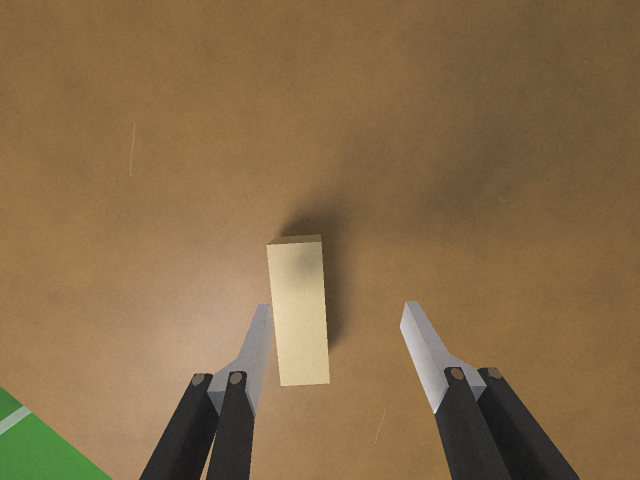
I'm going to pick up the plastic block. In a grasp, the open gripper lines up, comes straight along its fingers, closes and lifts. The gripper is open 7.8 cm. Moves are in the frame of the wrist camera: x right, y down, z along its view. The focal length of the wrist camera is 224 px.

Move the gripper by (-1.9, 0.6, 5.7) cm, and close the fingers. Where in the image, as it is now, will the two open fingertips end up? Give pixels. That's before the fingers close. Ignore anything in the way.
(264, 301) and (355, 299)

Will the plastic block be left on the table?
No.

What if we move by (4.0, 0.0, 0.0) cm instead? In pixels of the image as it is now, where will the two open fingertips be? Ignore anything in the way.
(339, 317) and (469, 314)
